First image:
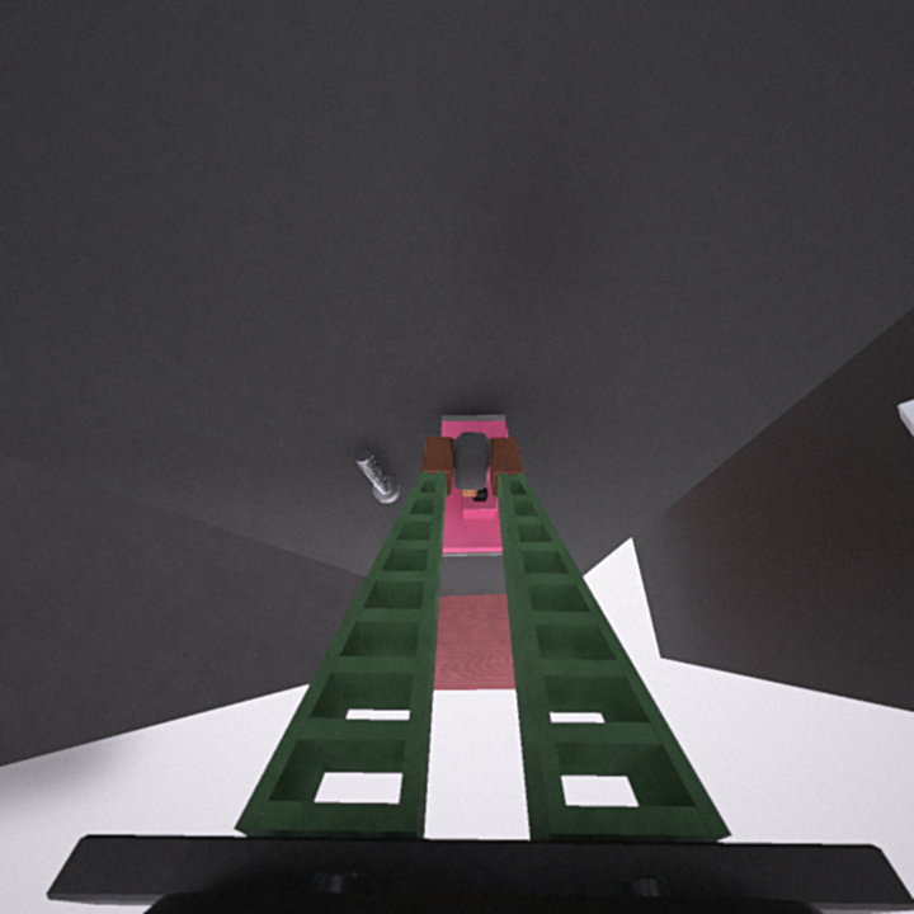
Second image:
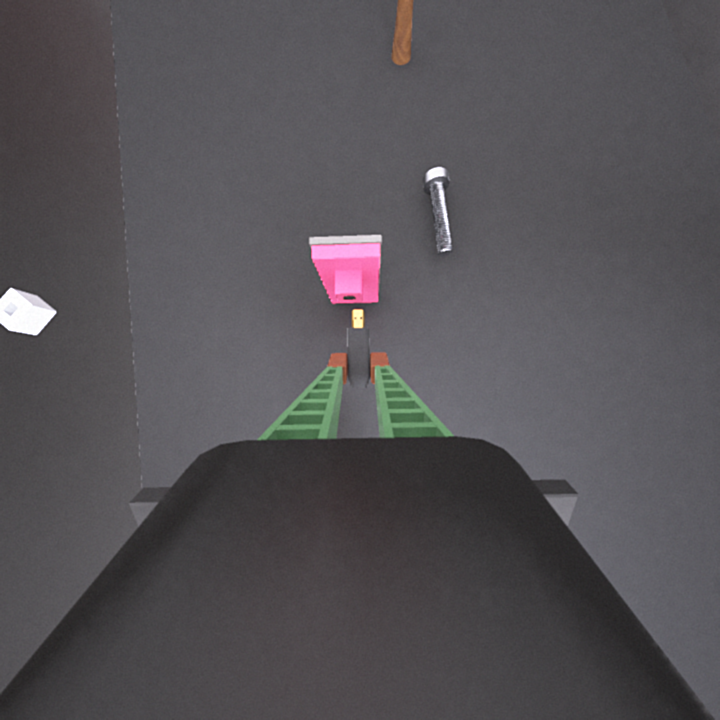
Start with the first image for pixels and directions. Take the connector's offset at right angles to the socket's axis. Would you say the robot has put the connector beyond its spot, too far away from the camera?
No

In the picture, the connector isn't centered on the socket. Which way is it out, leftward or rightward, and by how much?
Leftward, 5.5 mm
